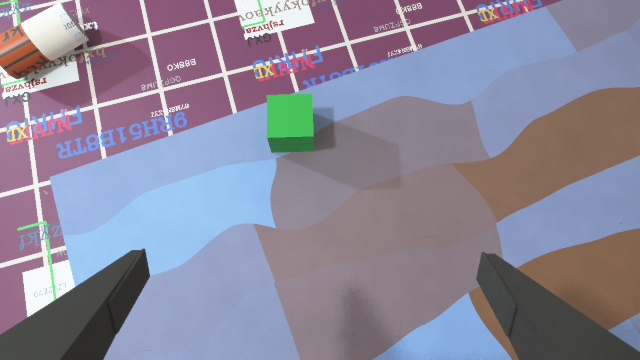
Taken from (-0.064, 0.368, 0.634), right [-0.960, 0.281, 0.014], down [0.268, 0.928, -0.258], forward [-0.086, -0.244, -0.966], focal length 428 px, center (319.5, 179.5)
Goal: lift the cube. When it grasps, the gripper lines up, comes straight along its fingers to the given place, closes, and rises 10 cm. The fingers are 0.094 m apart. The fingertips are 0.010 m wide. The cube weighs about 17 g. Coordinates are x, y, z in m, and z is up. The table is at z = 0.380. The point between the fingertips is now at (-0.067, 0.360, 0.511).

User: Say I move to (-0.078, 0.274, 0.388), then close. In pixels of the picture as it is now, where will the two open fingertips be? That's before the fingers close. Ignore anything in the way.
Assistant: (214, 134) and (368, 136)

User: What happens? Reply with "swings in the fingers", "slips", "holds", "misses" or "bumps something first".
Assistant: holds

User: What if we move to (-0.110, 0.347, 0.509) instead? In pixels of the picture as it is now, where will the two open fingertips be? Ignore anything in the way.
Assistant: (284, 180) and (593, 184)

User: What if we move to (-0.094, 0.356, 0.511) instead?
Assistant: (239, 222) and (560, 226)

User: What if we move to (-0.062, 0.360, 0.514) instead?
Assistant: (128, 265) and (468, 269)

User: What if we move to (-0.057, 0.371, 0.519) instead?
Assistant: (104, 314) and (472, 317)
